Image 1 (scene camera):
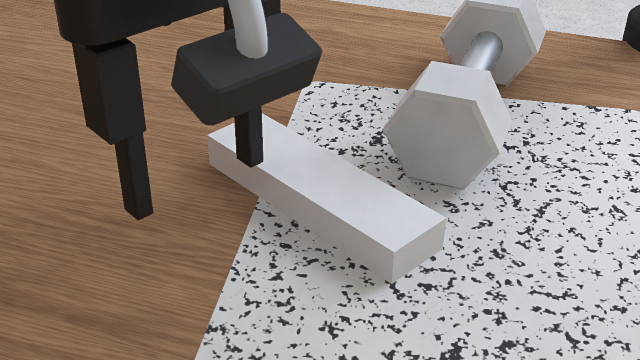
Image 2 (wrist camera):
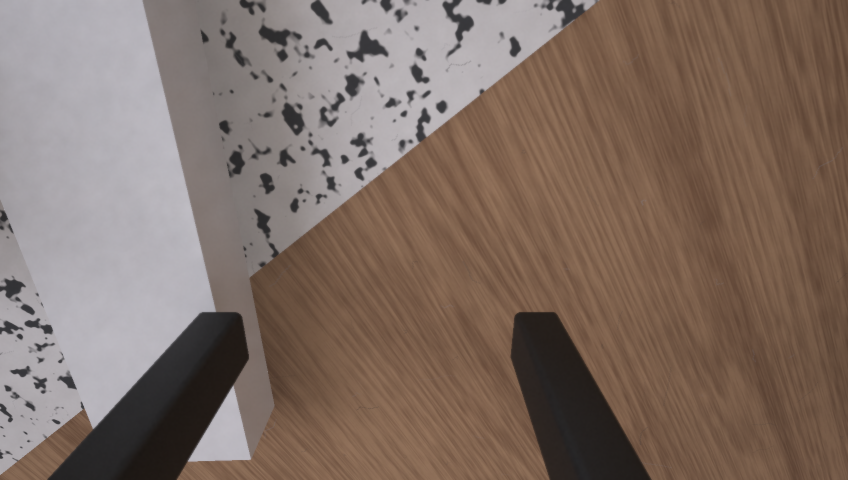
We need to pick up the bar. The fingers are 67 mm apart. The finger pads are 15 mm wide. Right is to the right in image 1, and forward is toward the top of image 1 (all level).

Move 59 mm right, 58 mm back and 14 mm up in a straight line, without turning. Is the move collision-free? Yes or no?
Yes
